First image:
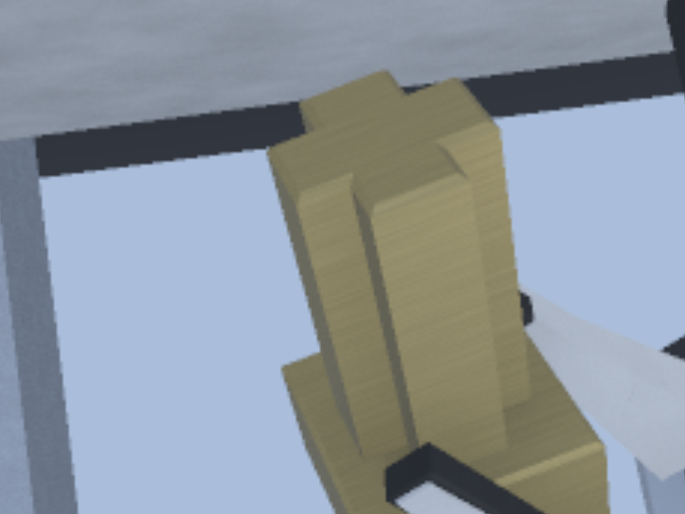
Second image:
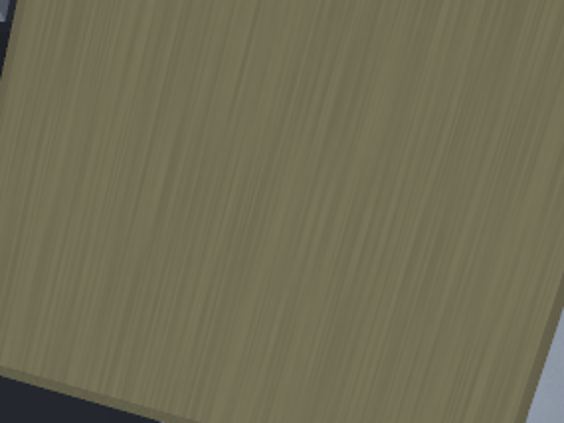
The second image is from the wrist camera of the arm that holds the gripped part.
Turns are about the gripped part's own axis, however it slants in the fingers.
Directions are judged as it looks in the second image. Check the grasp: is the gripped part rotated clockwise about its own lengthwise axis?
yes
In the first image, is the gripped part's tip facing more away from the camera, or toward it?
toward
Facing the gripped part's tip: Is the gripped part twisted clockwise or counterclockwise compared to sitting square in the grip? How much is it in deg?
19° counterclockwise
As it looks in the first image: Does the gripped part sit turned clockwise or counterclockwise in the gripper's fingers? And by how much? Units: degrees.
19° counterclockwise
